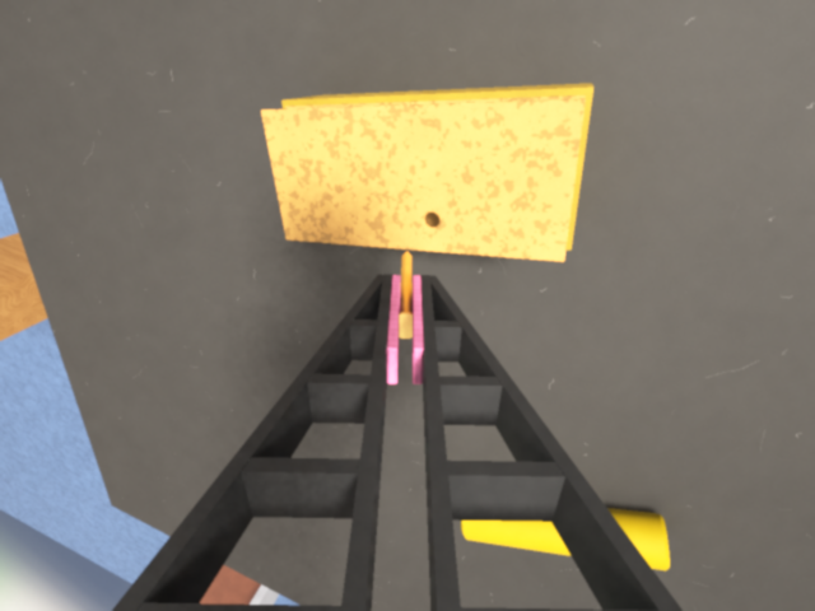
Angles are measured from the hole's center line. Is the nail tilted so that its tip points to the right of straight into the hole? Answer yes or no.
no

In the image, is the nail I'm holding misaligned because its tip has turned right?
No

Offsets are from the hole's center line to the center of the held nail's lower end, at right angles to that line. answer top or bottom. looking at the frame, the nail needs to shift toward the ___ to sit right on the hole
top

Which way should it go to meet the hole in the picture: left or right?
Right

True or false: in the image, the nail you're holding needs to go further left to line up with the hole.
False
